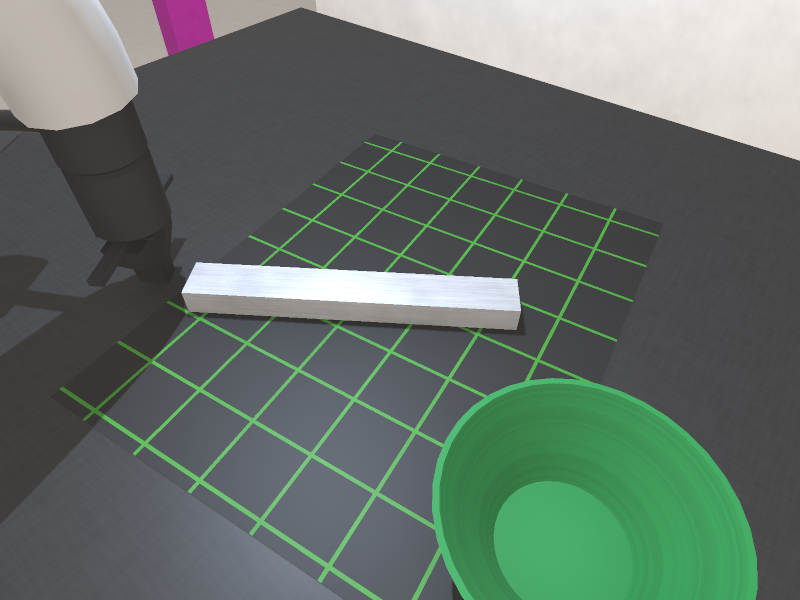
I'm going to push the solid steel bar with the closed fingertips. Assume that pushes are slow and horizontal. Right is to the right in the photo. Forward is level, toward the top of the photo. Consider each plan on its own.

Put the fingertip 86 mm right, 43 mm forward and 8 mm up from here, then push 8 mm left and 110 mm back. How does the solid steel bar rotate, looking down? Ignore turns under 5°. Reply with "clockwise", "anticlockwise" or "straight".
anticlockwise

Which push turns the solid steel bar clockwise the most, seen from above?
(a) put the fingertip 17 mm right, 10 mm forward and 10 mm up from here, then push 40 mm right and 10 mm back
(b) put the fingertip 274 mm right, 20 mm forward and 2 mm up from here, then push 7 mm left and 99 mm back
(b)

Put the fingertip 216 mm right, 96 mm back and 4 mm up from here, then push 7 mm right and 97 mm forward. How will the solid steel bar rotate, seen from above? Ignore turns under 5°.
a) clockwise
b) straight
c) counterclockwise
c

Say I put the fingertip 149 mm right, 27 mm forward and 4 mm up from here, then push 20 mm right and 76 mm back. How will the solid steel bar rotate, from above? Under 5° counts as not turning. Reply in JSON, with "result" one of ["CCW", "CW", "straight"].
{"result": "straight"}

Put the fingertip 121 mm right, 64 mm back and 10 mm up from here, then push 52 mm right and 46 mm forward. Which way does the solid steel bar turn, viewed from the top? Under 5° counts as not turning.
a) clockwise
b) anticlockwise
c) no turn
c

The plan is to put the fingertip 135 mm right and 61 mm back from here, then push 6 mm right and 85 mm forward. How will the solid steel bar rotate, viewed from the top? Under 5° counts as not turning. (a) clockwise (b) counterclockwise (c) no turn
a

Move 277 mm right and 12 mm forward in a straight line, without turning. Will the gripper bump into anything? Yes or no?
Yes

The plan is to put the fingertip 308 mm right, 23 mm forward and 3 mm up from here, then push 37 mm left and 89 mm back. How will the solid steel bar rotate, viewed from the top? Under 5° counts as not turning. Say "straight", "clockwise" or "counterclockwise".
clockwise

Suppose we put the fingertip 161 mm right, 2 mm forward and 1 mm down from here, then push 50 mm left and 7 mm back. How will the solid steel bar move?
It slides along with almost no turn.
